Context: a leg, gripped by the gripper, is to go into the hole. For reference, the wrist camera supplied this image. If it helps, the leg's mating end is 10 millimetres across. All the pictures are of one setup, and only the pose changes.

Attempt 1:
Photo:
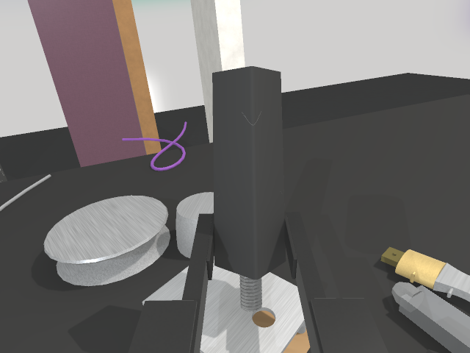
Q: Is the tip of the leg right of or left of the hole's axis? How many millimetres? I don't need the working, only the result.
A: Left, 5.6 mm

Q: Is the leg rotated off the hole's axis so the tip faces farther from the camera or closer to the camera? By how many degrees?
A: Closer, 18°
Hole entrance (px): (263, 317)
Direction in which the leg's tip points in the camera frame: [0.03, 0.99, 0.16]
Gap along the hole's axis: 4.1 mm

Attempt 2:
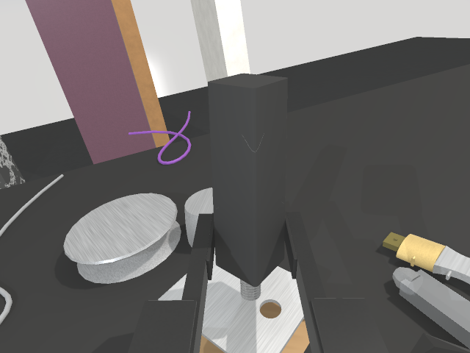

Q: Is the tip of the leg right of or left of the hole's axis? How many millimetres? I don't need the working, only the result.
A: Left, 8.8 mm

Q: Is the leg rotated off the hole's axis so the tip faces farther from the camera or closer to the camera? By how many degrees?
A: Closer, 4°
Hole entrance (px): (270, 308)
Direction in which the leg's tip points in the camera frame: [0.03, 0.89, 0.46]
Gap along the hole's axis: 6.4 mm

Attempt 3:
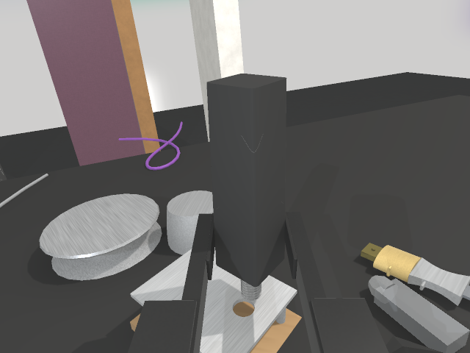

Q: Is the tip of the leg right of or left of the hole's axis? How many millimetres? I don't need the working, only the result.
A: Right, 3.8 mm

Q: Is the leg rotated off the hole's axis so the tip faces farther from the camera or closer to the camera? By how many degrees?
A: 0°
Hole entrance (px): (243, 307)
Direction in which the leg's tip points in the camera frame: [0.04, 0.89, 0.46]
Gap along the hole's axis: 3.4 mm

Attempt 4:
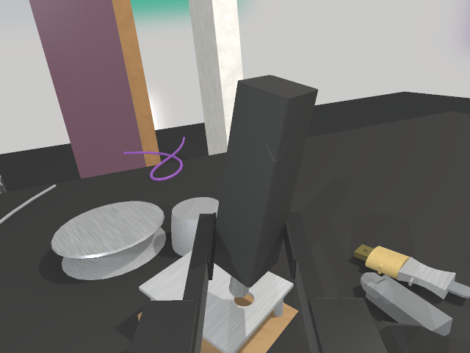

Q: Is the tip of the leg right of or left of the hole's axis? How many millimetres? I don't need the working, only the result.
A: Left, 2.5 mm

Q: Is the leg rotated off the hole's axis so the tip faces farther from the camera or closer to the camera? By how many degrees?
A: Farther, 6°
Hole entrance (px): (243, 298)
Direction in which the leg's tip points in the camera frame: [-0.13, 0.85, 0.51]
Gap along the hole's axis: 9.5 mm

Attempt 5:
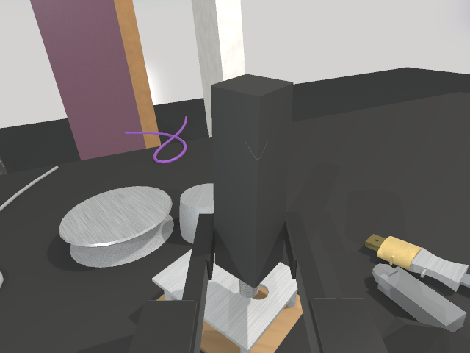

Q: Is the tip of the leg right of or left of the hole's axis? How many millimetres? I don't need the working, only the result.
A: Left, 4.9 mm

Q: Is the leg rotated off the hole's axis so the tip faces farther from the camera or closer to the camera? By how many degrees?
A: Farther, 2°
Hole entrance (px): (258, 291)
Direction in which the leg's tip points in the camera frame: [0.01, 0.86, 0.51]
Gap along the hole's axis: 6.1 mm

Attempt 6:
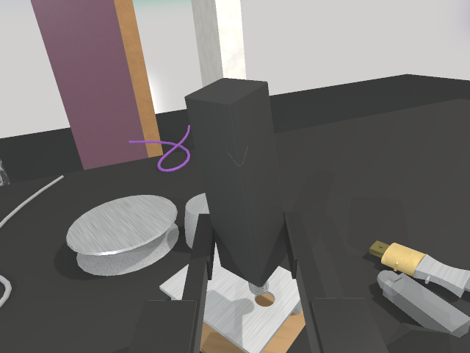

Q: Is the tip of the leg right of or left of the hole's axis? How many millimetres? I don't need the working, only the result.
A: Left, 2.9 mm

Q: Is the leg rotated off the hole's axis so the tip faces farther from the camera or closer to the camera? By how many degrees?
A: Farther, 7°
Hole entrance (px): (264, 298)
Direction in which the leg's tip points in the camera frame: [0.15, 0.83, 0.54]
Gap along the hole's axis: 11.1 mm

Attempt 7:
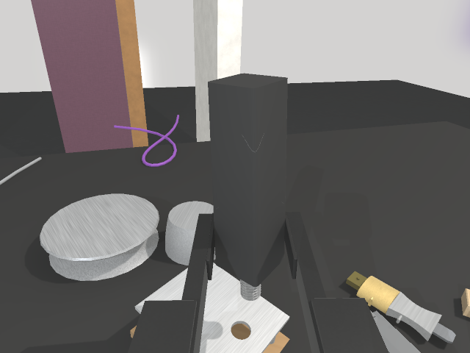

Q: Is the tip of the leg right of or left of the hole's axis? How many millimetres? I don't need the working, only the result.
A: Right, 1.7 mm

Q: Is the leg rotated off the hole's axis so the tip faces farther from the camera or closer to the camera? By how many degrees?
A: Closer, 2°
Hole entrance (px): (240, 329)
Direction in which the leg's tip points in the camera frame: [0.03, 0.89, 0.46]
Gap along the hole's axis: 25.5 mm
